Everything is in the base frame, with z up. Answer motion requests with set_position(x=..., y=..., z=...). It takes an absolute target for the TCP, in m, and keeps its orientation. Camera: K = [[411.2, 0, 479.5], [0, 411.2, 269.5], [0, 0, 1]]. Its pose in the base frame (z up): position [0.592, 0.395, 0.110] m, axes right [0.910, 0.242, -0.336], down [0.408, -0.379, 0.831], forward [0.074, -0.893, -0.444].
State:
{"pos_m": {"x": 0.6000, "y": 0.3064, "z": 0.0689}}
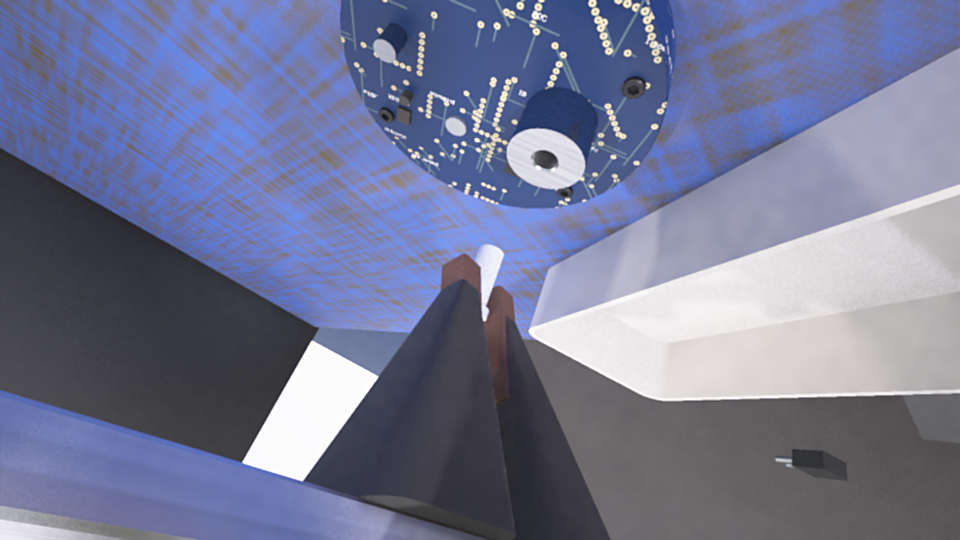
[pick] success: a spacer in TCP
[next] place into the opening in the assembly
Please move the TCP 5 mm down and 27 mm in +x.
set_position(x=0.6270, y=0.3064, z=0.0639)
